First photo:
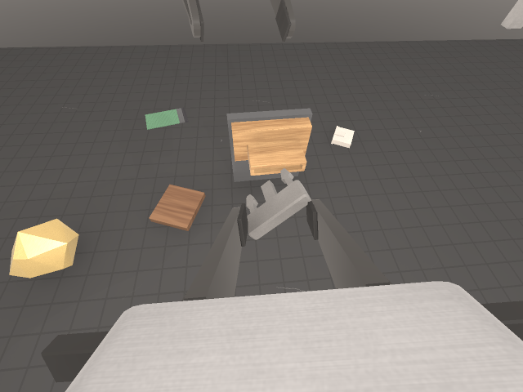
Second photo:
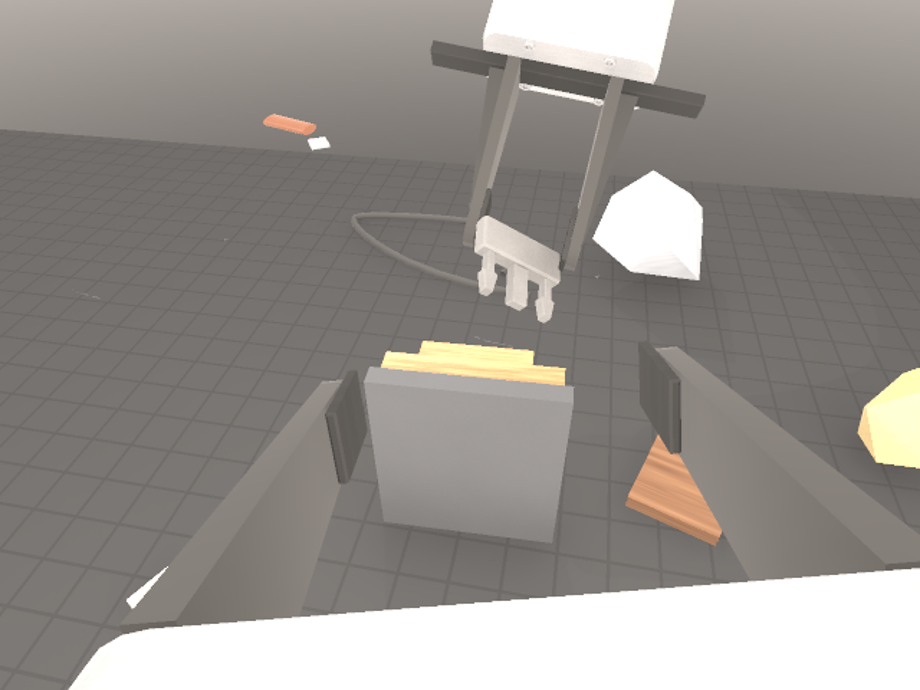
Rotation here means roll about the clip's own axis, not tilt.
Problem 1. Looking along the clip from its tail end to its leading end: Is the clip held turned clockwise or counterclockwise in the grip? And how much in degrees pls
31 deg counterclockwise
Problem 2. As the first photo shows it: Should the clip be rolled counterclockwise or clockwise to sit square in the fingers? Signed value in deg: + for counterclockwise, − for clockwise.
-31
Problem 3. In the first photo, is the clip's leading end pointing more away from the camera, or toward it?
Away
